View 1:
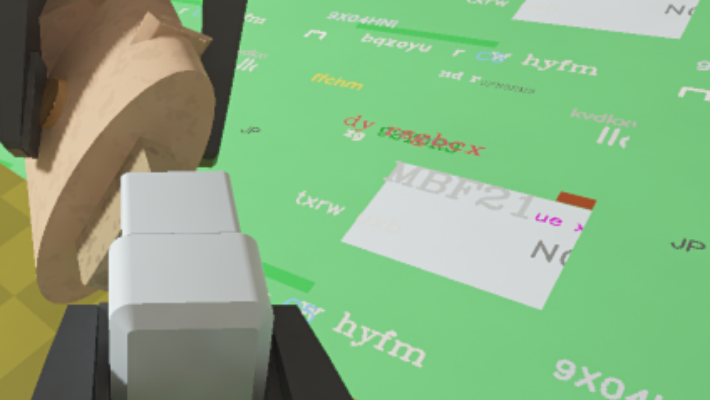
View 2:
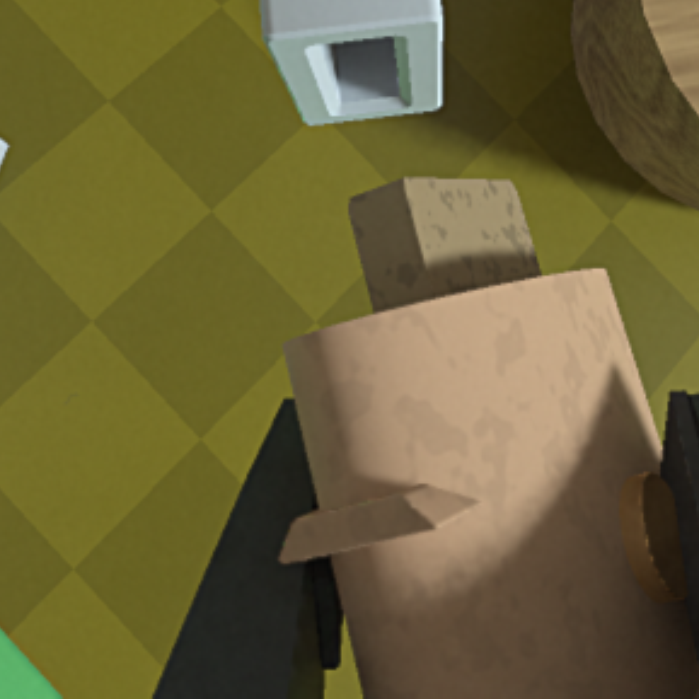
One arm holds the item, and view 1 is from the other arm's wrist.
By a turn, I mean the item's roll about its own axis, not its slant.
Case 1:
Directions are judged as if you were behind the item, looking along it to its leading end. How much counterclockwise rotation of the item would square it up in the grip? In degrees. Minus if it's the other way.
-28
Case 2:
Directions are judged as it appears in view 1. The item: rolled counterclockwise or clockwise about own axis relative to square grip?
Clockwise
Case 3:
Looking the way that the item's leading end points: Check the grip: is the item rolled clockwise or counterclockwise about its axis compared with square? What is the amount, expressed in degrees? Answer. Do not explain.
Counterclockwise, 28°
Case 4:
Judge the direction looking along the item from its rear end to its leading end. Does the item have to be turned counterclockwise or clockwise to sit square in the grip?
Clockwise
